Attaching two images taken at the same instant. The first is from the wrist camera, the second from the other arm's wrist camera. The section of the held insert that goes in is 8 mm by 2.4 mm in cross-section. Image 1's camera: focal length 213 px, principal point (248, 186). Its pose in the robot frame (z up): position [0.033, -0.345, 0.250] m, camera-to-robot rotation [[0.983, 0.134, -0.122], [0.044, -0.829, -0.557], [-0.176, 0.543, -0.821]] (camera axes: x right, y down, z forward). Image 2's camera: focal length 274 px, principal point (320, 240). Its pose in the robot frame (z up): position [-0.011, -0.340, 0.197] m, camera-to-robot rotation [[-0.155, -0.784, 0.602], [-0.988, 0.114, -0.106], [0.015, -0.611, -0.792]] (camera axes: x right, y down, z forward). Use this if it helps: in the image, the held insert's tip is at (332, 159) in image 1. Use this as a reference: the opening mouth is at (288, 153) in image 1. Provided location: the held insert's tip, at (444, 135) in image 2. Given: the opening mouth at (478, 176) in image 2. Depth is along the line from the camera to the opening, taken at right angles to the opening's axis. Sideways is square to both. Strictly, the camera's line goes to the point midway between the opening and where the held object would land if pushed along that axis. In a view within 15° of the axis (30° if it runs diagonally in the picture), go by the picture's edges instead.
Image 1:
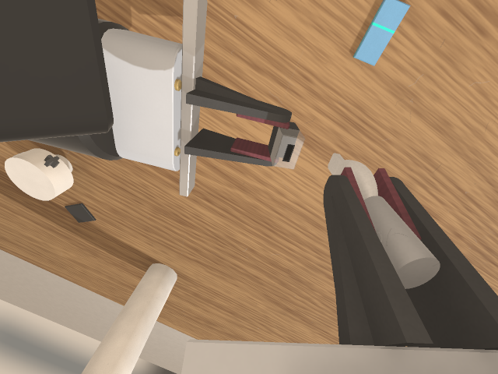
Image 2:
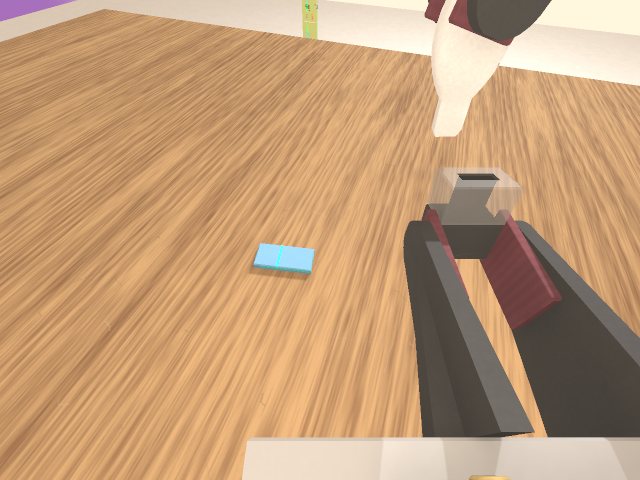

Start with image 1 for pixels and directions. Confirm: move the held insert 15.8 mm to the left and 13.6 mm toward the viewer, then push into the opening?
Not yet. Tilt the held insert's back end 4° away from the viewer, pivoting on its tip. Then make that move, and guide it straight in.
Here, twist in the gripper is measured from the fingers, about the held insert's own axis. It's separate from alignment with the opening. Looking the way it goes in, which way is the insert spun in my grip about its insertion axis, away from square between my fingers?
Clockwise
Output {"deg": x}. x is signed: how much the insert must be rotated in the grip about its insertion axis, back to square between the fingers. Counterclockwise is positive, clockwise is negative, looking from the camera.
{"deg": 10}
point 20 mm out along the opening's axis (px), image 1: (297, 175)
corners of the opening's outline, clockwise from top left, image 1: (288, 144), (294, 145), (288, 161), (283, 160)
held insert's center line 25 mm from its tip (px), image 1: (352, 187)
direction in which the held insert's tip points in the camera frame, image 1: [0.02, -0.54, 0.84]
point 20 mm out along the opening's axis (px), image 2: (515, 86)
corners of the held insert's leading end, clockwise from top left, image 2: (433, 134), (453, 133), (455, 136), (435, 136)
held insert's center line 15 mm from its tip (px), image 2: (460, 78)
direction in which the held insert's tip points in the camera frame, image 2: [0.03, 0.72, 0.69]
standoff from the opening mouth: 2.9 mm
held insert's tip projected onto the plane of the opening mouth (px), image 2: (441, 144)
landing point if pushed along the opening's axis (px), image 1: (330, 156)
